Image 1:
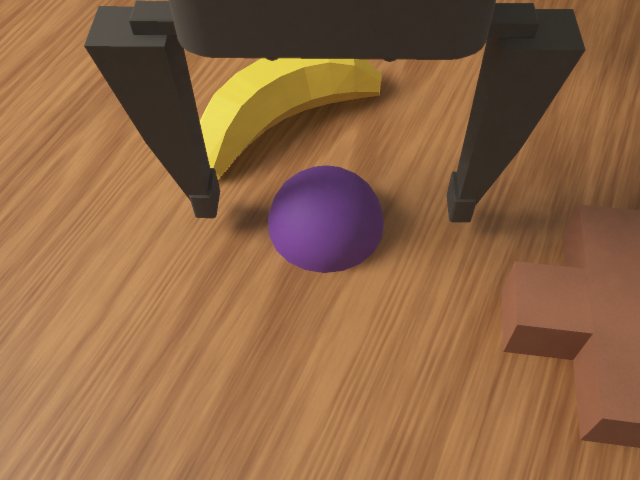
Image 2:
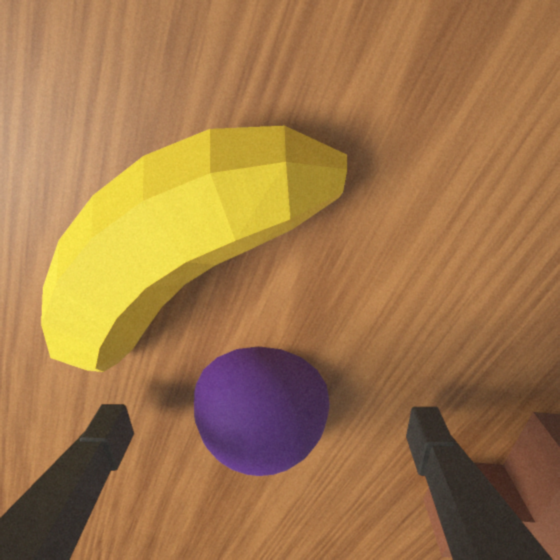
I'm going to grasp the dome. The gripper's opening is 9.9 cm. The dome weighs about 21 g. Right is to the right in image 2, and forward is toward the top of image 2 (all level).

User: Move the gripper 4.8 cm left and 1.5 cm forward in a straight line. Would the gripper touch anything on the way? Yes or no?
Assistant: Yes
